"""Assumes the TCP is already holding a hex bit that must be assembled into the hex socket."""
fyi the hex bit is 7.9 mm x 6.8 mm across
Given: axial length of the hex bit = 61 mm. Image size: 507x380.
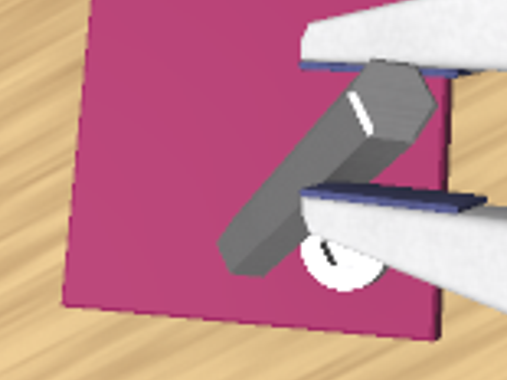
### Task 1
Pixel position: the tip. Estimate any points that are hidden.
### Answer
(247, 247)
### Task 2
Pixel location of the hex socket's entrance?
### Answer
(344, 245)
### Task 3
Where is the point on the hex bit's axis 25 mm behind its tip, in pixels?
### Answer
(295, 199)
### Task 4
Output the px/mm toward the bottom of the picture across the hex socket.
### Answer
6.2
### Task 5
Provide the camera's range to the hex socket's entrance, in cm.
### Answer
25.6 cm
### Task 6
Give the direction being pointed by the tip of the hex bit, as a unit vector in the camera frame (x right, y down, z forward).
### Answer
[-0.19, 0.40, 0.90]
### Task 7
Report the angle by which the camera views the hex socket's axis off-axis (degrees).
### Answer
9°
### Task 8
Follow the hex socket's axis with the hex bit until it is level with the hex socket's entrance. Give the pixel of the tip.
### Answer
(341, 249)
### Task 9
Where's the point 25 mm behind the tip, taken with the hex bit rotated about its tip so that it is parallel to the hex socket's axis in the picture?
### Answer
(196, 247)
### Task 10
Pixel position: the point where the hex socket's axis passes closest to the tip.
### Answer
(251, 243)
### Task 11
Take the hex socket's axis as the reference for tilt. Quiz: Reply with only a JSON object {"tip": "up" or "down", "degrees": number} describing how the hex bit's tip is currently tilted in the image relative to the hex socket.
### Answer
{"tip": "down", "degrees": 11}
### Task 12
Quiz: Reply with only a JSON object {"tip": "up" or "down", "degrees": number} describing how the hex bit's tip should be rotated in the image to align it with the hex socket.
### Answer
{"tip": "up", "degrees": 11}
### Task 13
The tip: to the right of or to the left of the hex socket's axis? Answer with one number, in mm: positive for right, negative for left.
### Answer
-0.4
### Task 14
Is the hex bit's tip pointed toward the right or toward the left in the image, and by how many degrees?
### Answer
Toward the left, 23°
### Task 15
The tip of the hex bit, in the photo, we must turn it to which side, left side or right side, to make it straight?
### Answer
right
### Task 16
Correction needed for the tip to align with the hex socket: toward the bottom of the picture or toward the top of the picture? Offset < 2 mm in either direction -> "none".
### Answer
none
